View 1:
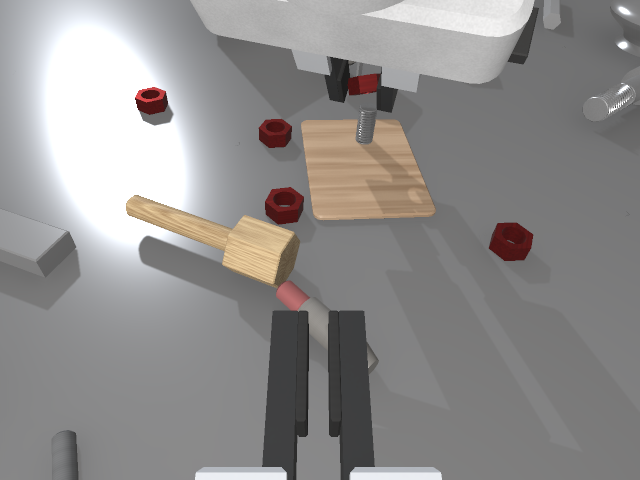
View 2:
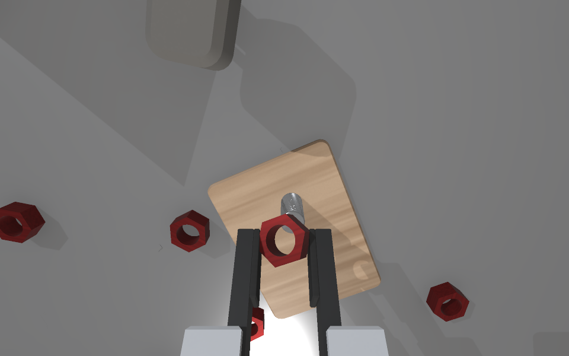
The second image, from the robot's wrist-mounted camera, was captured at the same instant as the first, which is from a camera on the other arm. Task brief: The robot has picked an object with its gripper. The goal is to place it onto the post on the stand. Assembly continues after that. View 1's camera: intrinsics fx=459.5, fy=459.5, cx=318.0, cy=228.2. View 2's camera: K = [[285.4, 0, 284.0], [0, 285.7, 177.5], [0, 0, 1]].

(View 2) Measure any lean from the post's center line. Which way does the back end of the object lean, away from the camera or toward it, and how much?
Toward the camera, 28 degrees.
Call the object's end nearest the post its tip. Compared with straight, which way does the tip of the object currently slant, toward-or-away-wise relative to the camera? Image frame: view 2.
Away from the camera
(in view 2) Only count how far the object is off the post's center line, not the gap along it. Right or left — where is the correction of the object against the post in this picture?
Right
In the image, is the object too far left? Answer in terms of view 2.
Yes
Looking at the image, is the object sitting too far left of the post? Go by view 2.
Yes
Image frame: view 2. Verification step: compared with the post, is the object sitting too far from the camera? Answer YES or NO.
YES
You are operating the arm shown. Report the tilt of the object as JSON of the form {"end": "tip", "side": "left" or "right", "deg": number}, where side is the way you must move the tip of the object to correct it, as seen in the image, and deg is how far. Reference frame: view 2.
{"end": "tip", "side": "left", "deg": 18}
